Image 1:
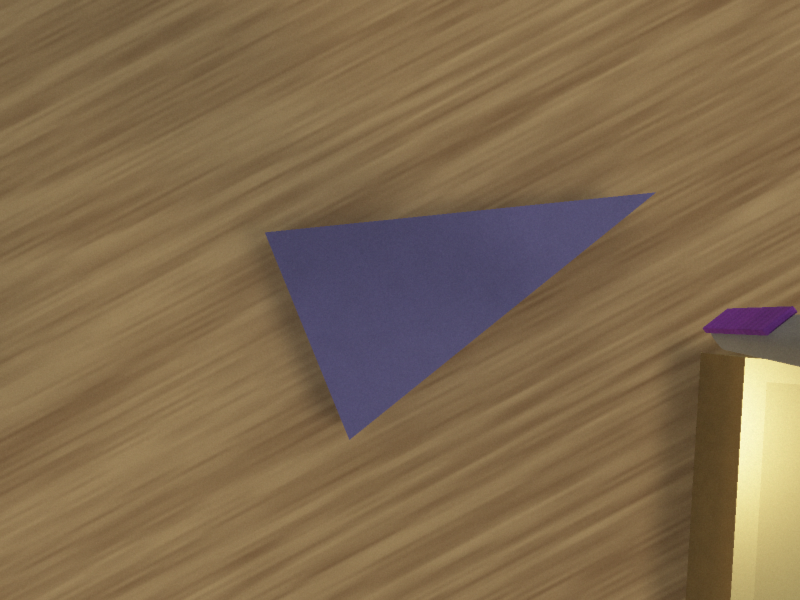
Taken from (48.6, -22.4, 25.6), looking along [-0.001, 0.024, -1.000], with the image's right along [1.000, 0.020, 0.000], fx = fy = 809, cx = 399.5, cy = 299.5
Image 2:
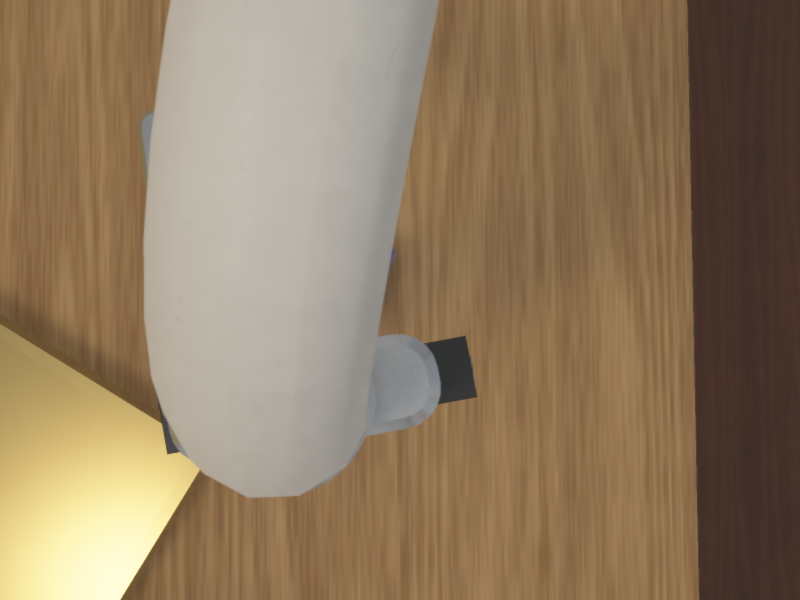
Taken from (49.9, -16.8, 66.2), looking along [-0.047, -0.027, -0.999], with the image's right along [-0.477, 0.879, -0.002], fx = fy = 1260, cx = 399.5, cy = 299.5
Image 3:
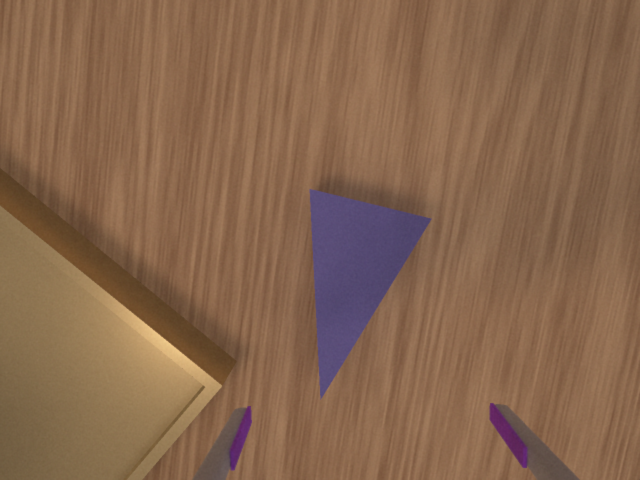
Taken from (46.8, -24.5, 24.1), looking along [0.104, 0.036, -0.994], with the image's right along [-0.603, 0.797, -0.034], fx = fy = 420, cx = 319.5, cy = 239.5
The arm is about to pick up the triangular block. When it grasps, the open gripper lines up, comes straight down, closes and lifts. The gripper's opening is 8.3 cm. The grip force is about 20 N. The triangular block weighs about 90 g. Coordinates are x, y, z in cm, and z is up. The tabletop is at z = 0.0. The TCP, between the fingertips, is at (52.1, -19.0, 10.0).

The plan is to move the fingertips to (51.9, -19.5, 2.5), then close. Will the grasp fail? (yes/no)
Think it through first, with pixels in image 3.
Open fingertips: (274, 332) and (432, 329)
Their height above the table: 2.5 cm
Way in: clear.
The fingers overlap it by 0.5 cm from their tips.
Width at the pads: 2.3 cm
Once gripped, the pads press on it about 15° from head-on.
Weight: about 90 g
Center of mass: (352, 266), 3.3 cm horizontally from the middle of where it's gripped
The pads can hold that.
Answer: no

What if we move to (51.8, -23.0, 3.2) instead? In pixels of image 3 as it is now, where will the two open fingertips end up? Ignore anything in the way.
(219, 294) and (382, 290)

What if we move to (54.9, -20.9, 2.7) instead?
(218, 360) and (374, 358)

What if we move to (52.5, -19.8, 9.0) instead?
(232, 395) and (453, 392)
